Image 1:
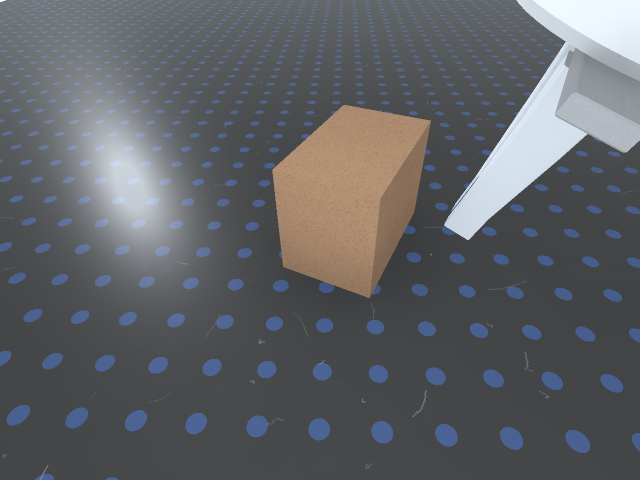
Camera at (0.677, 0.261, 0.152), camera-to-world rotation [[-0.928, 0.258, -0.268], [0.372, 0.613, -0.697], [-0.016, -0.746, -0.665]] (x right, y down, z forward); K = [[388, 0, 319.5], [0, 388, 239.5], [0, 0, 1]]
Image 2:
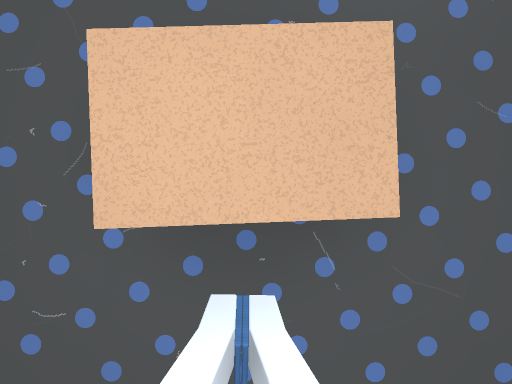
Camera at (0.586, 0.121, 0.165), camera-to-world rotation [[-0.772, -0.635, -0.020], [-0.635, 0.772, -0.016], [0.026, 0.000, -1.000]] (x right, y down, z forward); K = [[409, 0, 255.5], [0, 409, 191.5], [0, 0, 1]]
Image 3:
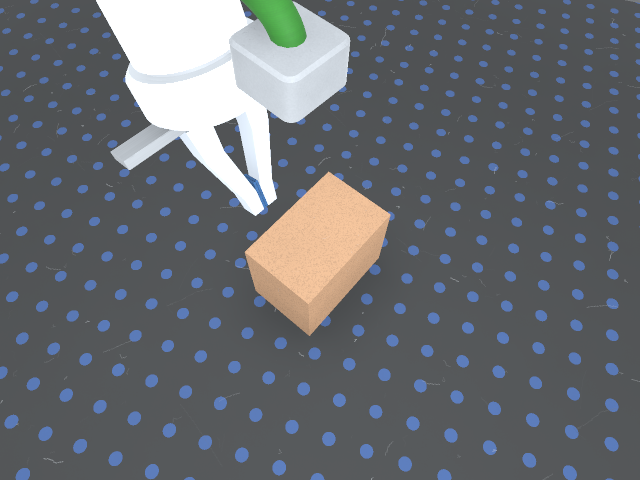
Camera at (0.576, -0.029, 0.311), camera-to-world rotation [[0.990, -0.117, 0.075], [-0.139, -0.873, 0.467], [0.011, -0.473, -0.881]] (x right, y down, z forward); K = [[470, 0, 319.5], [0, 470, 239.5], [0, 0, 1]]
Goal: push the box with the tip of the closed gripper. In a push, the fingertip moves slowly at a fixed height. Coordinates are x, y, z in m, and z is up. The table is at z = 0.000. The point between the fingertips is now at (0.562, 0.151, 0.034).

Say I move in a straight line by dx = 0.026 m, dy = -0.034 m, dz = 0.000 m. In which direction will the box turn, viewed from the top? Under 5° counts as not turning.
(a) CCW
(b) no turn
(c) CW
b

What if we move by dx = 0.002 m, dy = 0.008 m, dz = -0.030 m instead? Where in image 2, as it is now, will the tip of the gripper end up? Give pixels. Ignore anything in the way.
(225, 301)
